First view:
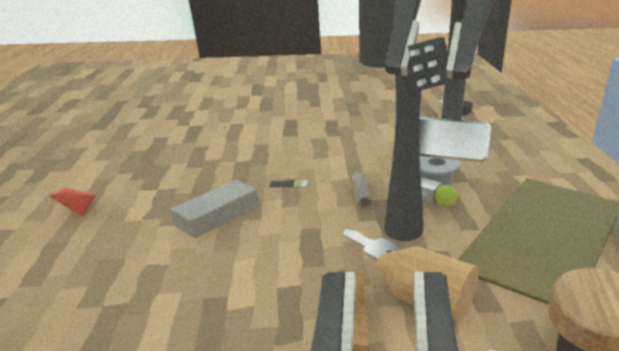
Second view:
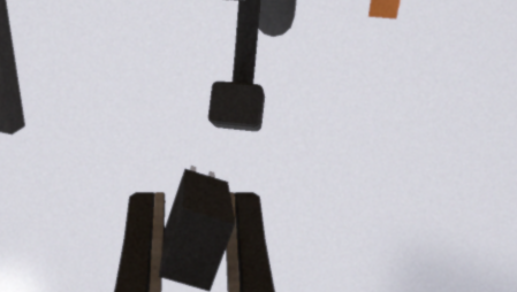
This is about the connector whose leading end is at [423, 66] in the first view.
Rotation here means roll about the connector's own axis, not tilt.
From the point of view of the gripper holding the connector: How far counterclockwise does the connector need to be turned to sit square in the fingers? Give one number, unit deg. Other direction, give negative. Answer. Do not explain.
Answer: 18

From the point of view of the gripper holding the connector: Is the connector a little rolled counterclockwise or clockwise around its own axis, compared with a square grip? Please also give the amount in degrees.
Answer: Clockwise, 18°

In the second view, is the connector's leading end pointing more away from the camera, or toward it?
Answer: Away

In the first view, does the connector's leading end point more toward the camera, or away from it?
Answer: Toward

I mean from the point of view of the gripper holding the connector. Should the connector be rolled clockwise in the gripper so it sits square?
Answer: No

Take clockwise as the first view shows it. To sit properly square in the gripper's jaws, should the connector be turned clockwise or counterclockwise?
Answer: Clockwise
